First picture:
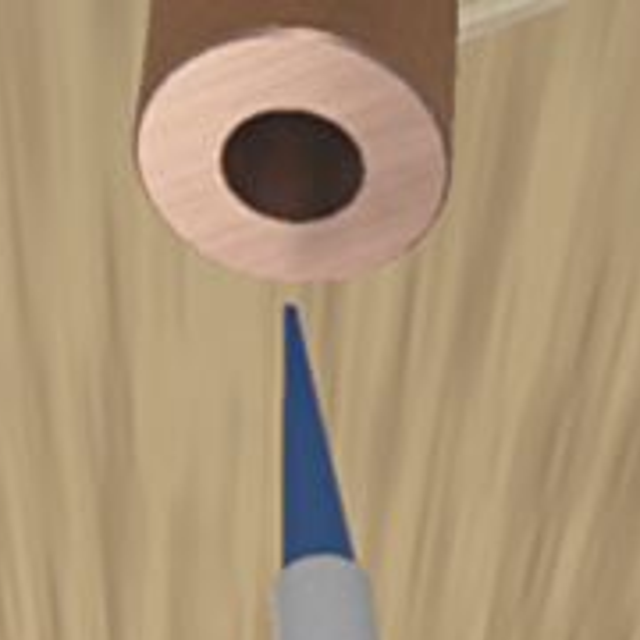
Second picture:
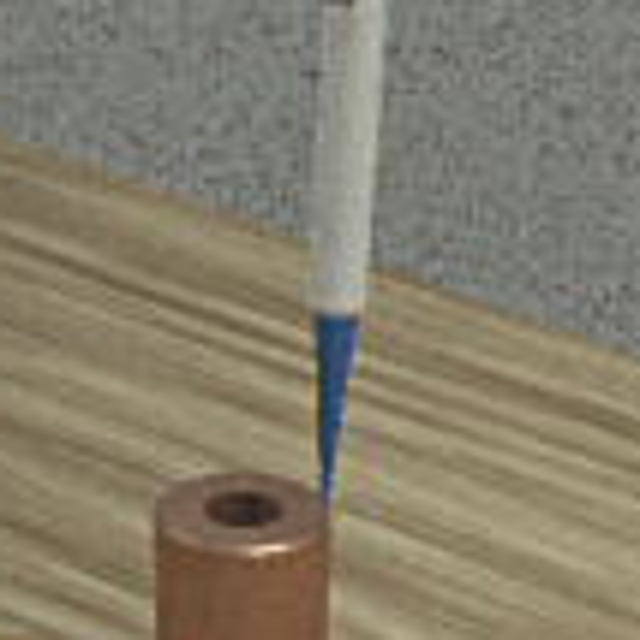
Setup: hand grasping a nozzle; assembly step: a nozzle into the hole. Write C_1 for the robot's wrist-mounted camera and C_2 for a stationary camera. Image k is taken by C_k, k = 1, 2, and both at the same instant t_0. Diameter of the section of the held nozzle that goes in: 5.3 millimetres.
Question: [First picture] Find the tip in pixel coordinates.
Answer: [289, 308]

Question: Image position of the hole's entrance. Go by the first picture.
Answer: [292, 167]

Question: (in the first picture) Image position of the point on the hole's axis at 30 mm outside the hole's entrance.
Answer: [261, 526]

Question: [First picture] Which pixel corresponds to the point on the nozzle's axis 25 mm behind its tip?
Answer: [322, 597]

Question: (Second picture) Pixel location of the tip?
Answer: [324, 500]

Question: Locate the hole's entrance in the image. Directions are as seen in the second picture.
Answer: [243, 509]

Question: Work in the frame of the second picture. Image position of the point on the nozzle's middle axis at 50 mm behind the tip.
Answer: [350, 85]

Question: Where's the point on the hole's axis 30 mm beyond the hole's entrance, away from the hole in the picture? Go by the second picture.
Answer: [244, 279]

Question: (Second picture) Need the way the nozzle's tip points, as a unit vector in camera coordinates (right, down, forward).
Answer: [-0.11, 0.90, 0.43]

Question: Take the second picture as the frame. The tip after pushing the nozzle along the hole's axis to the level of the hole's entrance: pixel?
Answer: [323, 521]

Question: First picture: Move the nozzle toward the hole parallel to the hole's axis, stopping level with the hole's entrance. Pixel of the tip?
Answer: [292, 278]

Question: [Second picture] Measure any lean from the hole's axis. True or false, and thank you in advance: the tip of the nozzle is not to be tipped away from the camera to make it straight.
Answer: False

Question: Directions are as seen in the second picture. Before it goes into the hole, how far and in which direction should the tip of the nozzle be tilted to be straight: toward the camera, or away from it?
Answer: 8.2° away from the camera

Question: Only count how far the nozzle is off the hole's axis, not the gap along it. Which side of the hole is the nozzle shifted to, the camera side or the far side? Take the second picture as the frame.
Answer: The camera side, 3 mm.

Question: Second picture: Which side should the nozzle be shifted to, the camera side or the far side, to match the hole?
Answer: The far side, 3 mm.

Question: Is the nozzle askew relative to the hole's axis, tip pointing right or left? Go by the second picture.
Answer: Left

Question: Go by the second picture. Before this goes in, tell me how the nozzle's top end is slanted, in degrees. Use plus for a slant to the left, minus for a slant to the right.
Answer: -2.4°

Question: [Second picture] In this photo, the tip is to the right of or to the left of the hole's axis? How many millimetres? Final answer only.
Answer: Right, 10 mm

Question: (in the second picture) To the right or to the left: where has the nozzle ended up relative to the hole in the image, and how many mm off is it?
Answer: To the right, 10 mm
